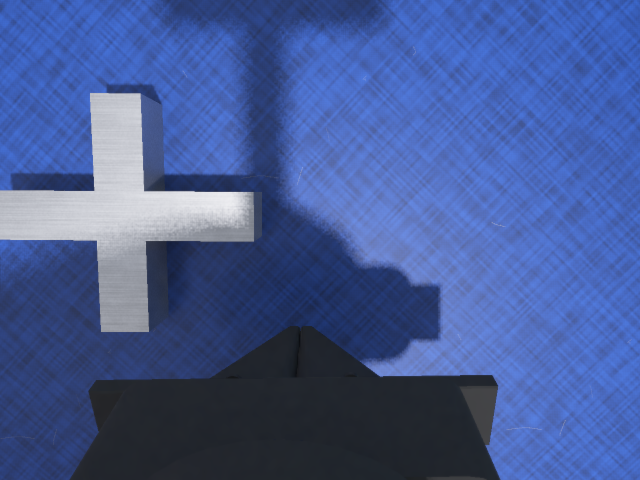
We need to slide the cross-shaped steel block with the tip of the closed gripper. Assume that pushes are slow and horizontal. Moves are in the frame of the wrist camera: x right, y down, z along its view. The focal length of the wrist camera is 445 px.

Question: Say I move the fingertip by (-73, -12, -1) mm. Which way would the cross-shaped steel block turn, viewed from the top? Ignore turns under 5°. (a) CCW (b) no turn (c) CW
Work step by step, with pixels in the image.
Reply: The push goes from (300, 331) to (118, 301).
In the image, it goes mostly left.
The center of mass is at (132, 214).
The push's line passes below the center of mass.
Pushing left, below the center of mass, turns it clockwise.
Answer: c

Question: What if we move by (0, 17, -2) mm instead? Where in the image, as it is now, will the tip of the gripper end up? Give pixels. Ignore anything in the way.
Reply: (300, 373)
